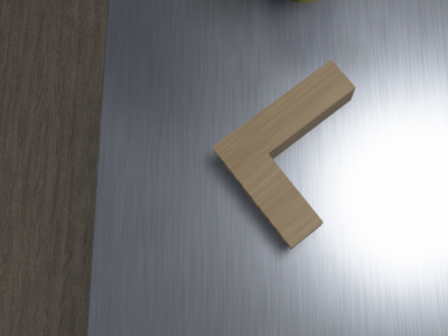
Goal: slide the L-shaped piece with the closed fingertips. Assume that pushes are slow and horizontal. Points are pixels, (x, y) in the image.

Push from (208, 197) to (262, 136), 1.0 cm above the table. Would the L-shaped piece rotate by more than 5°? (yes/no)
yes
